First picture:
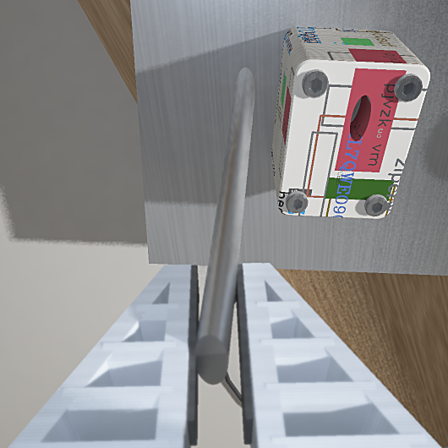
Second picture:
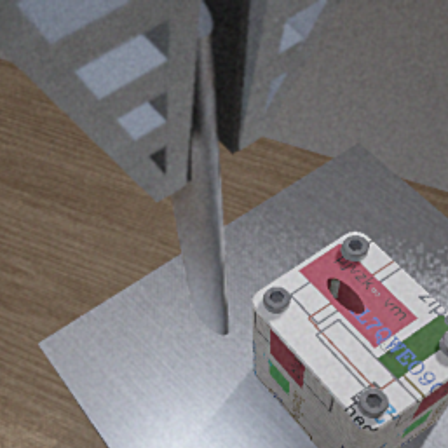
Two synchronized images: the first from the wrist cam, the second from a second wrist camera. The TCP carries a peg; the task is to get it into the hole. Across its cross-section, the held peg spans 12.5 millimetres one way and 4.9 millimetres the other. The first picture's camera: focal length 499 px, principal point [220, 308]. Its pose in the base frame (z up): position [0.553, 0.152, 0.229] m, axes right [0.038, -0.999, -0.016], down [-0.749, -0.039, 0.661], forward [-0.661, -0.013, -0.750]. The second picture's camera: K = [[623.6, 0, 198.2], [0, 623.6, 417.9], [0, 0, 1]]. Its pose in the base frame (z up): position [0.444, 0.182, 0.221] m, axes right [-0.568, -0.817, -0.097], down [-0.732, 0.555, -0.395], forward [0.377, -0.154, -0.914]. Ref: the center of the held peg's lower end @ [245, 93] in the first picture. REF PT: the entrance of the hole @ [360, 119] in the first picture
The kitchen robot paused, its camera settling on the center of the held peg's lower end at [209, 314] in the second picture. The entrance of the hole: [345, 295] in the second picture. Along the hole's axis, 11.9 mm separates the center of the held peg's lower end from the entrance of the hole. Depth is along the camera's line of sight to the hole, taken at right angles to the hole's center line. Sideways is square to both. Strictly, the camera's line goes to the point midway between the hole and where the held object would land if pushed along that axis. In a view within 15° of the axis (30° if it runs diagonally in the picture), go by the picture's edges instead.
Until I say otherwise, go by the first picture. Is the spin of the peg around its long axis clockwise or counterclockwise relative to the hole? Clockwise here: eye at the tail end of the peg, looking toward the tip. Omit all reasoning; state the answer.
Counterclockwise
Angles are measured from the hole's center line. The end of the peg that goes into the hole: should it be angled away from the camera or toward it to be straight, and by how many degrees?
Away from the camera, 6°
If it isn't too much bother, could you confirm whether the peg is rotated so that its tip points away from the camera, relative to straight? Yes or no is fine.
No
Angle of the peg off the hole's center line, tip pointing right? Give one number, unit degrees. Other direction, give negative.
+7
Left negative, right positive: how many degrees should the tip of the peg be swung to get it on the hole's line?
-7°
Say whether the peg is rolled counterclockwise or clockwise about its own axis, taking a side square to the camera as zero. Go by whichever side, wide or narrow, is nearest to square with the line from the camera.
Counterclockwise
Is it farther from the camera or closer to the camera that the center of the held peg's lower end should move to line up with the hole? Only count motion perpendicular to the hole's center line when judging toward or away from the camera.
Farther
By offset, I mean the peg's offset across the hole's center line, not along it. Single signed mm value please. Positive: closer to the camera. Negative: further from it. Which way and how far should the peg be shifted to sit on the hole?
-22.4
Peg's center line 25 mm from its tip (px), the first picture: [237, 150]
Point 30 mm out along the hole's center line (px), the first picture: [385, 168]
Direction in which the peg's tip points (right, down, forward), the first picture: [0.09, -0.76, 0.64]
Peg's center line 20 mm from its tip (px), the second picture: [204, 272]
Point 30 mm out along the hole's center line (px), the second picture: [363, 208]
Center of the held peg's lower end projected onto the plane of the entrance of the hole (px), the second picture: [213, 341]
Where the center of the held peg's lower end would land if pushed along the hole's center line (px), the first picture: [244, 77]
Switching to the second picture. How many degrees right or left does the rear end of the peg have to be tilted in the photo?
2° left.
